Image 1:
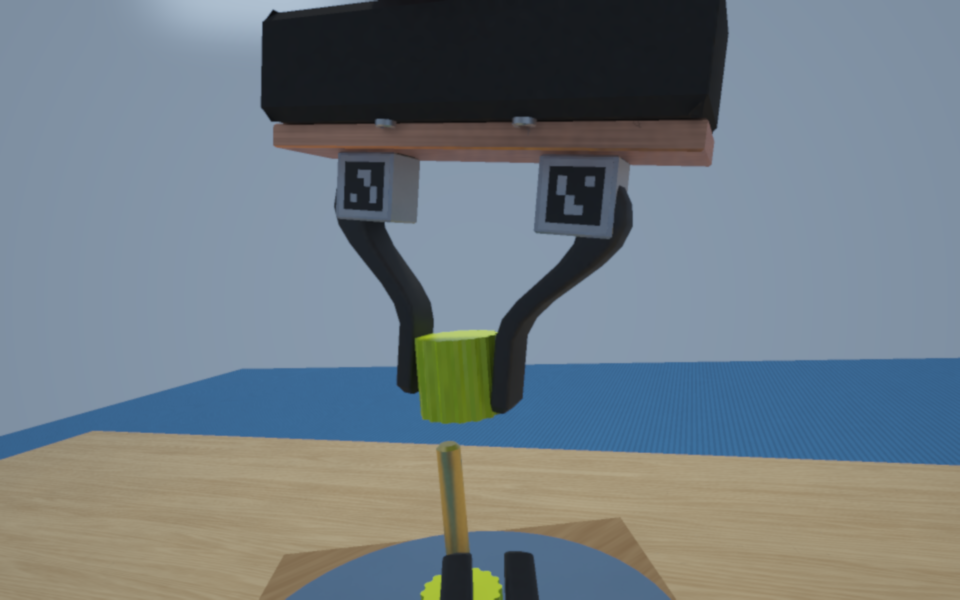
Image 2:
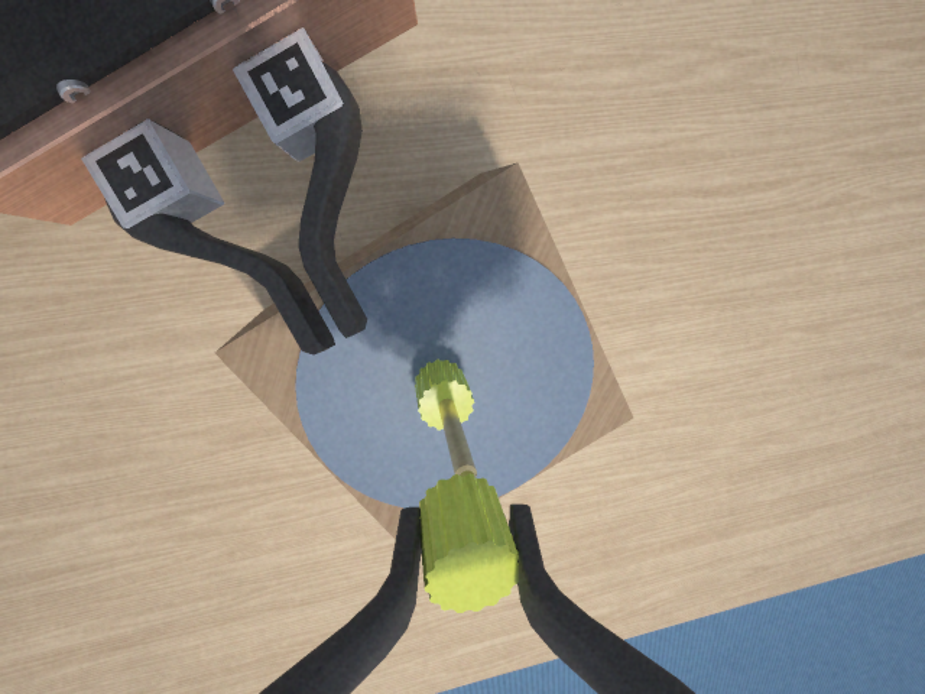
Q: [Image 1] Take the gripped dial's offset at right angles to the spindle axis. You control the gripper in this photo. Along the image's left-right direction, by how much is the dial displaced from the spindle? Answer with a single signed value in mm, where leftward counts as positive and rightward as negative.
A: -4 mm
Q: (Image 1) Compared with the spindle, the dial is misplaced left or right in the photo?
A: Right
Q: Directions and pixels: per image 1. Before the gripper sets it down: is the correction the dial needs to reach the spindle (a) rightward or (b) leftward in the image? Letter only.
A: b
